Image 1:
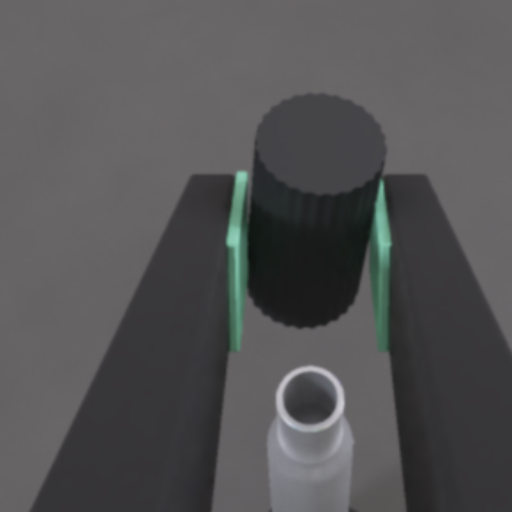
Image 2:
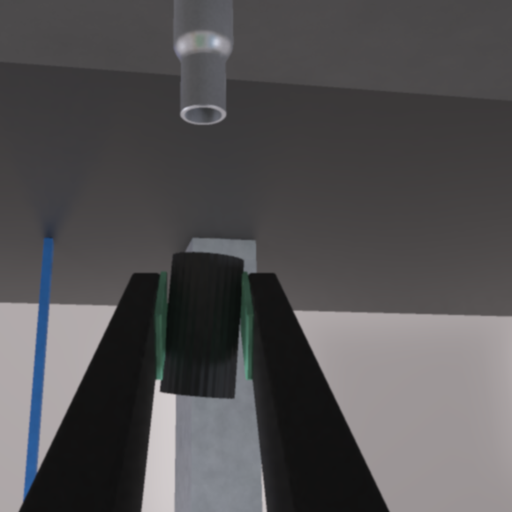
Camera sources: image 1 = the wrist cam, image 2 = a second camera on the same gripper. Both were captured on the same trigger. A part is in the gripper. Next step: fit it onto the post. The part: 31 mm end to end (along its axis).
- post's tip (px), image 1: [310, 397]
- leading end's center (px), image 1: [302, 277]
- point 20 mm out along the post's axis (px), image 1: [310, 345]
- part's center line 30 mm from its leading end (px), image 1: [320, 146]
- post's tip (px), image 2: [203, 115]
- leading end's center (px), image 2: [208, 258]
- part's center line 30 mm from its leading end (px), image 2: [197, 391]
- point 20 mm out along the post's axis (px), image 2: [203, 192]
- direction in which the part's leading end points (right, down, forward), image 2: [0.08, -0.96, 0.25]
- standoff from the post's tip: 35.2 mm
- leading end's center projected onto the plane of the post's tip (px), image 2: [208, 121]
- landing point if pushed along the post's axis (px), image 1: [303, 378]
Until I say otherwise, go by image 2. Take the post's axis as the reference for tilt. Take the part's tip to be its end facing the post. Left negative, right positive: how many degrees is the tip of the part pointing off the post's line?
5°
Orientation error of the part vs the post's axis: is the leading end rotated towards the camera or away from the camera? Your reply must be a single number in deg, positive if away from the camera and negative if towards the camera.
-5
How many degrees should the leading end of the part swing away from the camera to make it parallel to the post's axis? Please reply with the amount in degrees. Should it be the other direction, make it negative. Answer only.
5
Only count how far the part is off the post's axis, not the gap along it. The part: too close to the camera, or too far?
Too far
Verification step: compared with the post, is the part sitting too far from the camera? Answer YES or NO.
YES
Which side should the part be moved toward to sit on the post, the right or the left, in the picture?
left
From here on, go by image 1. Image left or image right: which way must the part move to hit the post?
Image right
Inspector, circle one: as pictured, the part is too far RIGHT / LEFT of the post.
Left
